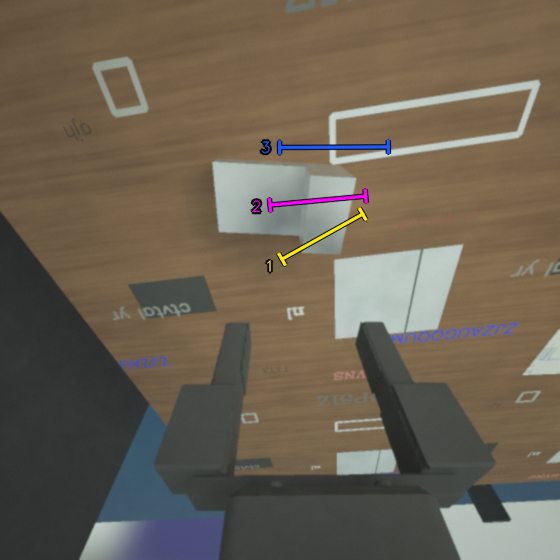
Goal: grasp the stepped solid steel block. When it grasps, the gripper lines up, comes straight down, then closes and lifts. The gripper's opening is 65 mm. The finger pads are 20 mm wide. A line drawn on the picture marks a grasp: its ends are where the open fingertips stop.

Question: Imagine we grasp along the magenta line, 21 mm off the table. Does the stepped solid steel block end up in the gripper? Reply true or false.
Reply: true
